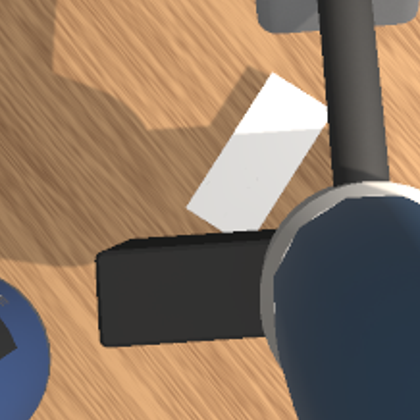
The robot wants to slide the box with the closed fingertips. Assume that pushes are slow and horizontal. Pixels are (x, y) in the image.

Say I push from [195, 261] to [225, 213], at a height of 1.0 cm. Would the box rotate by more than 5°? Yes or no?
No
